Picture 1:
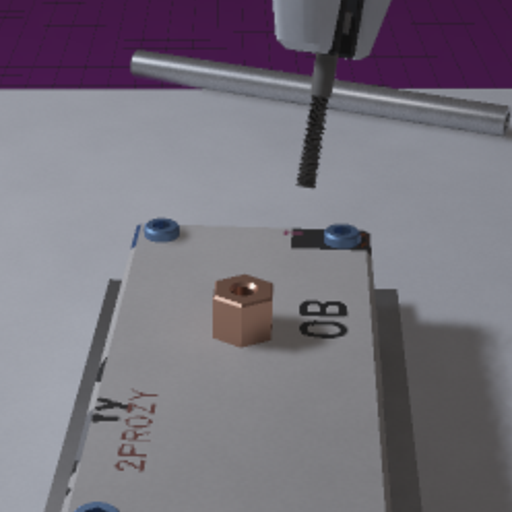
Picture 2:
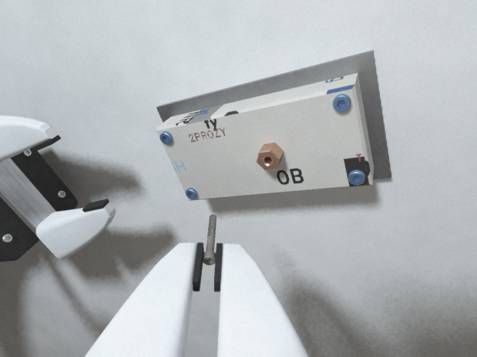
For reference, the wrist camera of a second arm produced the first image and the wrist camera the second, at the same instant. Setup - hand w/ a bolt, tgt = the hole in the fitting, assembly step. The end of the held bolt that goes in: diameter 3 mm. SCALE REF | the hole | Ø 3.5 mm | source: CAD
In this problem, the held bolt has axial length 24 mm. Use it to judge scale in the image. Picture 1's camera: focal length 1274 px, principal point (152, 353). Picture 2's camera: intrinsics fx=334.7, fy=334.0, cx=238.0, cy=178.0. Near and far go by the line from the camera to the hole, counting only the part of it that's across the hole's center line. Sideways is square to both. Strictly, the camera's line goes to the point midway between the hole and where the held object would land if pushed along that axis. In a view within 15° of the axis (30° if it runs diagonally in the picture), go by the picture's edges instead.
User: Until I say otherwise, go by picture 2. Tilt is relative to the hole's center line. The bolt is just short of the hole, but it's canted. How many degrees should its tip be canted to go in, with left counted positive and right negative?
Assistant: -19°
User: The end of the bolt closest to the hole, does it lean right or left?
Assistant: It leans left.
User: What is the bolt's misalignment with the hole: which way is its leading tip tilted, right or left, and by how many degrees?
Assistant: Left, 19 degrees
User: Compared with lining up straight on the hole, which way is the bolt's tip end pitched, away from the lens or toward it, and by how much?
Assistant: Away from the lens, 9°
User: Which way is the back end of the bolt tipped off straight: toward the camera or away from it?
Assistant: The back end is tipped toward the camera.
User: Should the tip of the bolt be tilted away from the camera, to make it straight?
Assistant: No
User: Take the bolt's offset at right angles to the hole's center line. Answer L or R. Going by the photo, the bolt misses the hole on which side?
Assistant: L
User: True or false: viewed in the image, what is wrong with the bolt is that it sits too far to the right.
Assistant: False
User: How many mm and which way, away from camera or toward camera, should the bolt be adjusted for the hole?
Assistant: 19.4 mm toward the camera.
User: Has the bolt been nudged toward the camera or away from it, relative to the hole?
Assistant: Away from it
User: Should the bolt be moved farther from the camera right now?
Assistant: No
